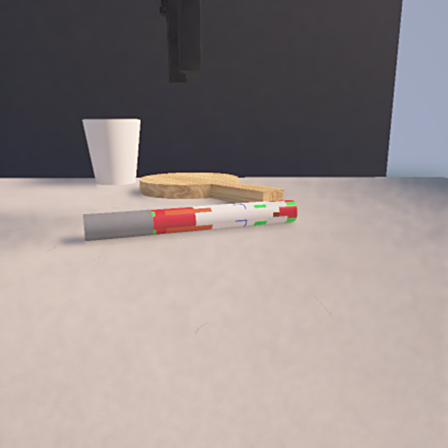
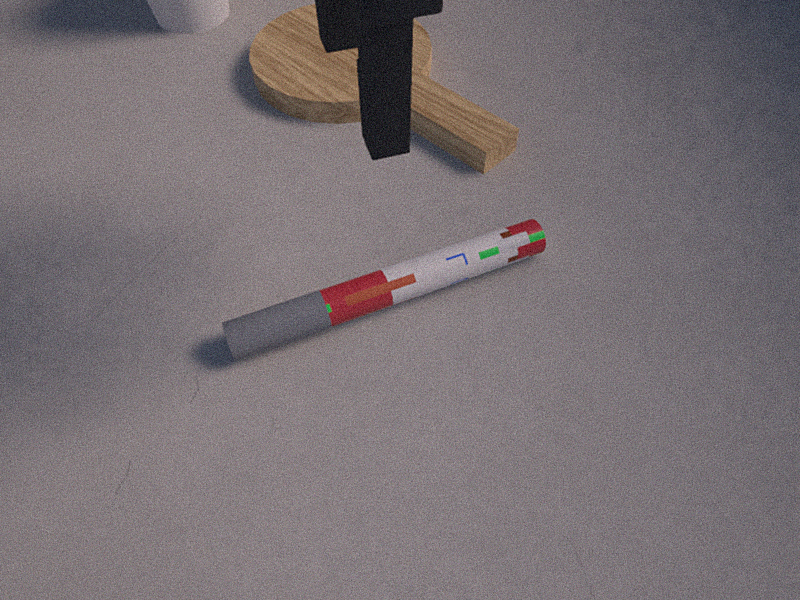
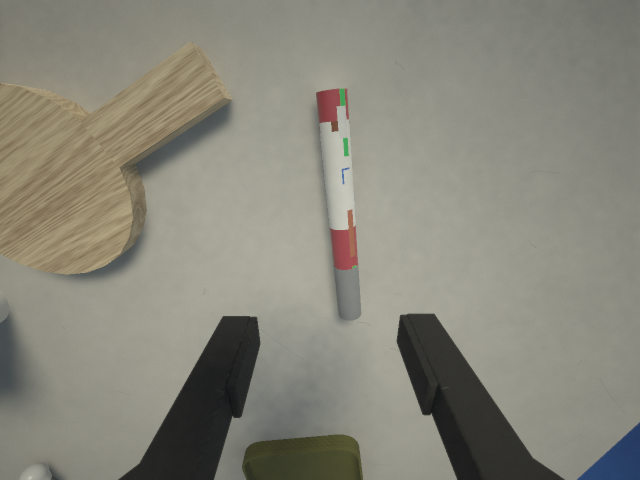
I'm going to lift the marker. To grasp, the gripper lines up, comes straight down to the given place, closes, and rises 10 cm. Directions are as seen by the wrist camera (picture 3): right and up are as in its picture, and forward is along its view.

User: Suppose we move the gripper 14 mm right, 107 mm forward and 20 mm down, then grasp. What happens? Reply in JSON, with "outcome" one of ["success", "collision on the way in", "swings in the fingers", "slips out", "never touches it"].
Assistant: {"outcome": "success"}
